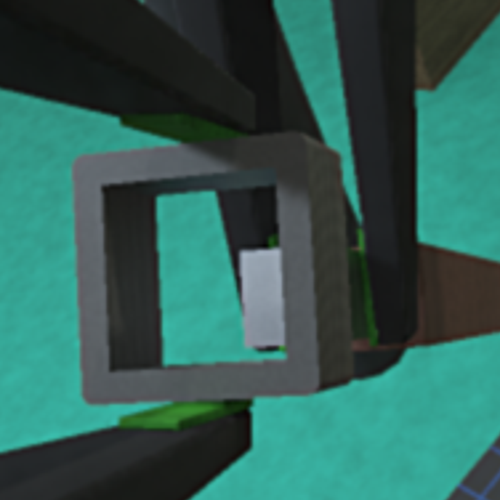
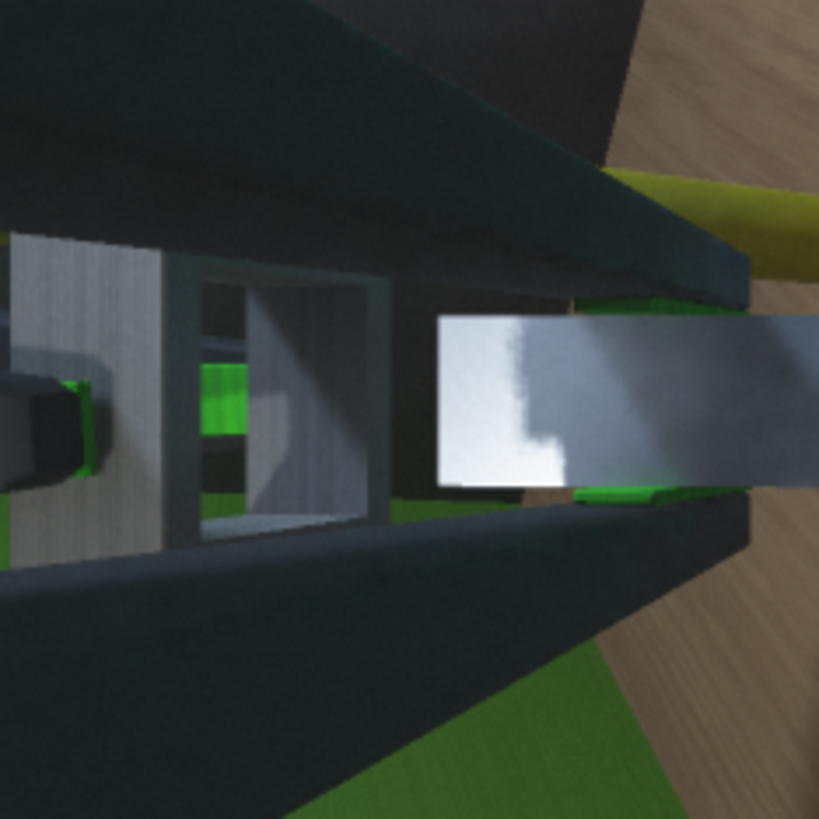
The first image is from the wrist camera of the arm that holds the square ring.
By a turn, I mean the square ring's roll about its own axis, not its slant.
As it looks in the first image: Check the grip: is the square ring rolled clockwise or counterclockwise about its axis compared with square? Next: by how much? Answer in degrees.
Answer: counterclockwise, 4.4°
